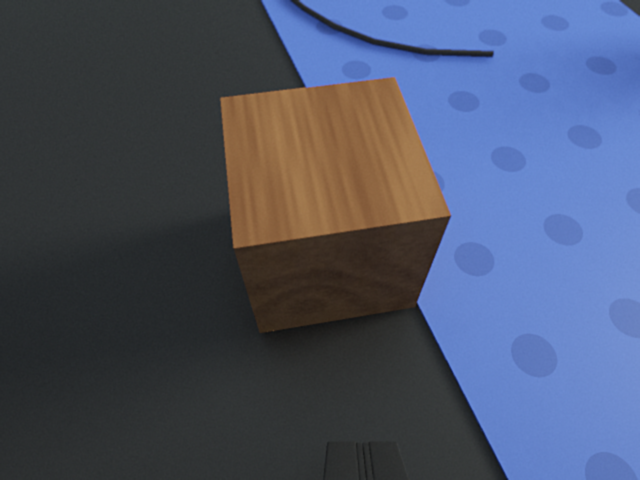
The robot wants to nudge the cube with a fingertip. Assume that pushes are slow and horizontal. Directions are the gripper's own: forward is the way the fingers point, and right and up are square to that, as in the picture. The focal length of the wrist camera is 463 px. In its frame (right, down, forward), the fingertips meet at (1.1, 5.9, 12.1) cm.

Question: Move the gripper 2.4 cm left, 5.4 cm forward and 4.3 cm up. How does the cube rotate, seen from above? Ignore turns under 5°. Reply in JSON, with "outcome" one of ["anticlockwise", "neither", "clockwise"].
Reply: {"outcome": "clockwise"}

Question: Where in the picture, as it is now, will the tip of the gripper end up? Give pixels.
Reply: (282, 242)
